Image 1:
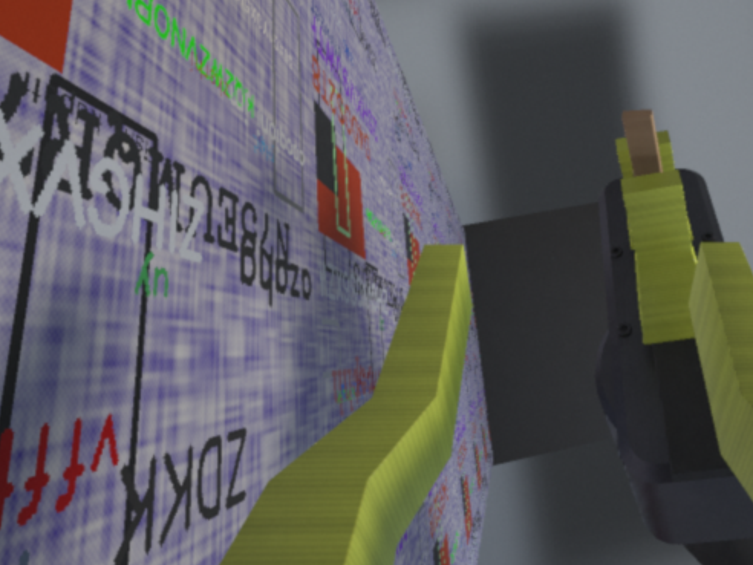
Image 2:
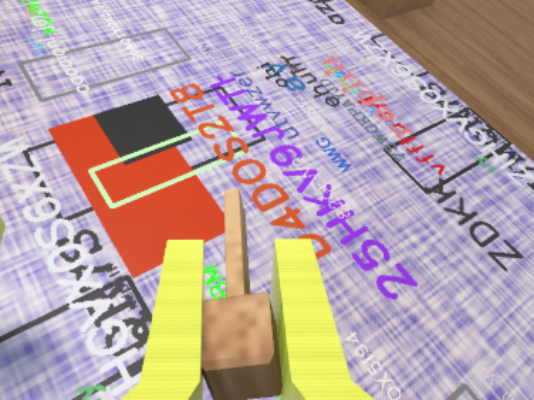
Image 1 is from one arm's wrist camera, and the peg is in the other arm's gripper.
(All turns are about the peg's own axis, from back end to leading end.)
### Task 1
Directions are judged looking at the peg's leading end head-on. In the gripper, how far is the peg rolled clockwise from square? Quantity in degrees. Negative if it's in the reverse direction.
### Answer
+11
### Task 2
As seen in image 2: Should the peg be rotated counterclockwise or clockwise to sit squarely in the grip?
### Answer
Clockwise
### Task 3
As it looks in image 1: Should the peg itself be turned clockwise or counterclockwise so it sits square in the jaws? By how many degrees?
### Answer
Counterclockwise, 11°
